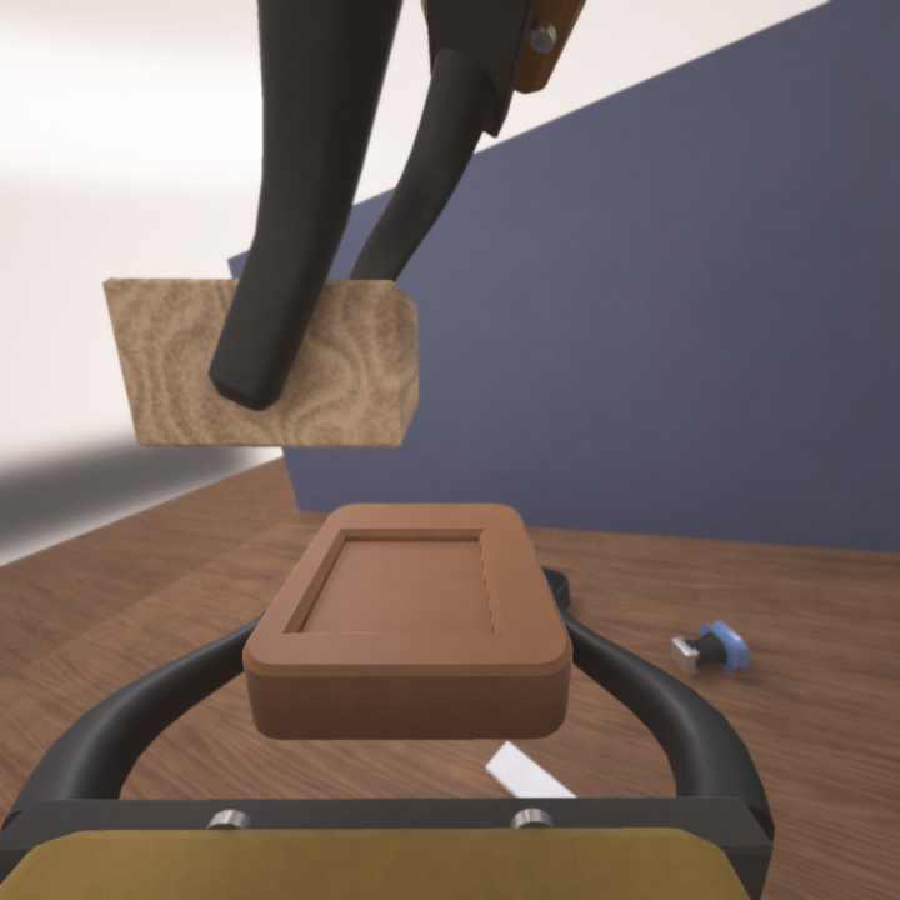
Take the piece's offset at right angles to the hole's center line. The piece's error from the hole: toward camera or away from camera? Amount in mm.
Toward camera, 17 mm.
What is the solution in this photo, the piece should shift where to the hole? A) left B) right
B
